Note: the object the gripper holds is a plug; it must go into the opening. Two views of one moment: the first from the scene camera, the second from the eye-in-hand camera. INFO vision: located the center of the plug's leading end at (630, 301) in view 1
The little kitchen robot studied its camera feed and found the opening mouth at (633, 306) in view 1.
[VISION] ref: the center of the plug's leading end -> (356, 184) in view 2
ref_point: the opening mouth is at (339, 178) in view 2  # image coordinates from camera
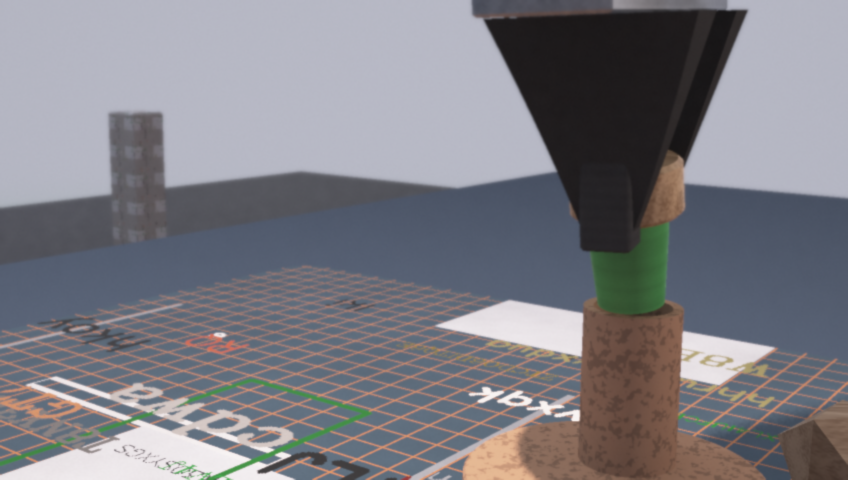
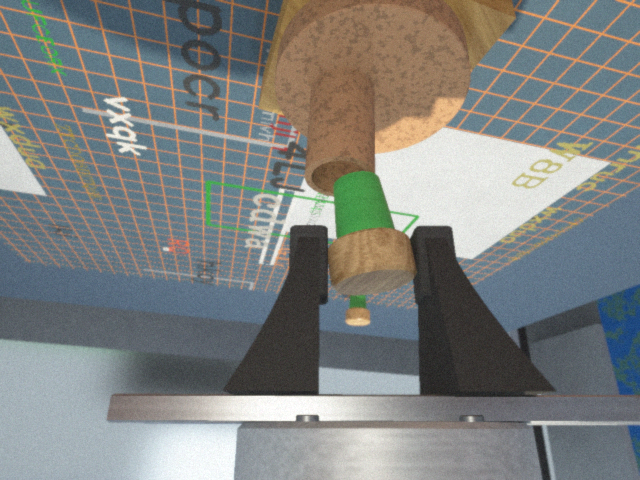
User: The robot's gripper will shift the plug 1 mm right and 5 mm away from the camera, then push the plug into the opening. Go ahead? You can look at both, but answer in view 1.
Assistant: Not yet. Swing the plug's tail end 5° right and 9° away from the camera, pivoting on its tip. Then make that move, and guide it straight in.

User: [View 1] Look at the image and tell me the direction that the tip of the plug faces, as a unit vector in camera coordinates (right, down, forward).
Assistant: [0.10, 0.95, 0.29]

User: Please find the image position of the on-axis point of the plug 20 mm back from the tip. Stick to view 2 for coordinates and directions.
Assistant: (367, 243)

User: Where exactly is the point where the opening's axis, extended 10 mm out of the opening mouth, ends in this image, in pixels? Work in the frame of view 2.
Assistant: (339, 205)

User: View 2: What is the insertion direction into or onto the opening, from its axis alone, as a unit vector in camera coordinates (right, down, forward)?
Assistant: [0.04, -0.90, 0.44]

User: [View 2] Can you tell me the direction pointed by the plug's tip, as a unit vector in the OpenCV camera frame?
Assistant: [-0.12, -0.91, 0.39]

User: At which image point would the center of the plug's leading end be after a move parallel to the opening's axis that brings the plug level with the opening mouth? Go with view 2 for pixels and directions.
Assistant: (356, 177)

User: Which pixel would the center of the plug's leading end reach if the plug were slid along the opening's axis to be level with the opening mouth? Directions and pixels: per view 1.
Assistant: (630, 312)
